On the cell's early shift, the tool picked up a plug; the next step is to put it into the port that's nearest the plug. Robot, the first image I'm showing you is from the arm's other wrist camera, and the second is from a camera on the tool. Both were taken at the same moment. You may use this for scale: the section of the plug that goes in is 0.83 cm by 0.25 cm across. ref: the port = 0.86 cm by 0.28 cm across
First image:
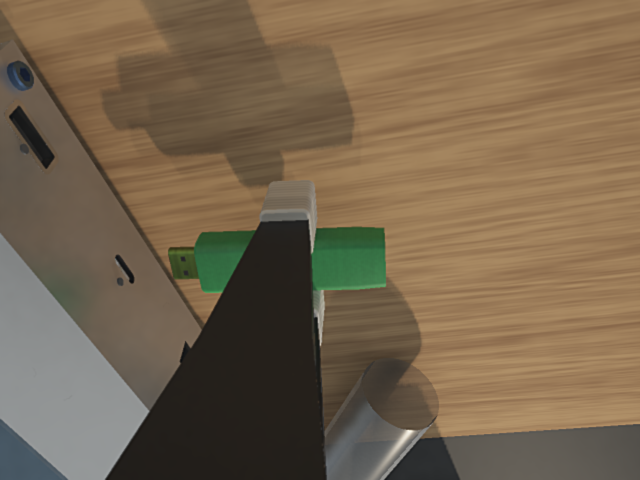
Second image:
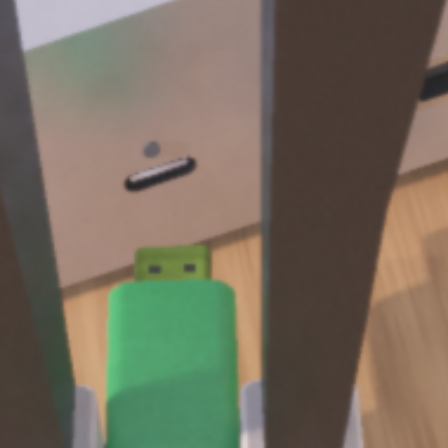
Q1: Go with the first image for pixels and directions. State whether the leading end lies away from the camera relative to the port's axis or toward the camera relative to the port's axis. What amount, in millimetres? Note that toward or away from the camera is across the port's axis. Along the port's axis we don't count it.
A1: away, 0.7 mm
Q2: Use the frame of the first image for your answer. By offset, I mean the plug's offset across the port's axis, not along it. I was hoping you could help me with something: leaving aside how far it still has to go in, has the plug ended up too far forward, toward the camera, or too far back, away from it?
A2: back
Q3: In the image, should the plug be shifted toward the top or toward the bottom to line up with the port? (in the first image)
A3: Toward the top
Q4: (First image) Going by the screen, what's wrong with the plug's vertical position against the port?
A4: It's low
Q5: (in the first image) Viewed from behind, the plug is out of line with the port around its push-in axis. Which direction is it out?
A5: Clockwise
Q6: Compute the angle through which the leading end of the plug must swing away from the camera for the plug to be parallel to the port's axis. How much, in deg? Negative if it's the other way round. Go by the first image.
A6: 8
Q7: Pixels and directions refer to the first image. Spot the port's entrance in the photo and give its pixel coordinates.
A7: (125, 269)
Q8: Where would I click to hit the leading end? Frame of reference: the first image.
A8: (171, 263)
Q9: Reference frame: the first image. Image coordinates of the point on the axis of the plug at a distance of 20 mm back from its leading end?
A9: (258, 260)
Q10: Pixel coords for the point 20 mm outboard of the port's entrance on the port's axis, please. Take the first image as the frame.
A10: (203, 252)
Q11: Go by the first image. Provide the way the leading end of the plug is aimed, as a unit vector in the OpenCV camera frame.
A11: [-0.99, 0.03, 0.10]
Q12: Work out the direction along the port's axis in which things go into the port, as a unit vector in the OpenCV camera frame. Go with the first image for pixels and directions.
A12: [-0.95, 0.20, 0.24]
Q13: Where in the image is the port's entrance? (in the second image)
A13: (160, 174)
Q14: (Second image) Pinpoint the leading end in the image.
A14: (172, 251)
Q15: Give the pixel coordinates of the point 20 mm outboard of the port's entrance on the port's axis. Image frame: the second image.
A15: (201, 306)
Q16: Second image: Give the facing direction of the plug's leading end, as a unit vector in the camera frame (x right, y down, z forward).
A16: [-0.02, -0.83, 0.55]
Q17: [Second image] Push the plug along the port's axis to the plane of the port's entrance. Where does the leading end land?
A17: (150, 177)
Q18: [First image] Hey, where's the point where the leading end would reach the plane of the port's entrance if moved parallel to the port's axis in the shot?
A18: (127, 273)
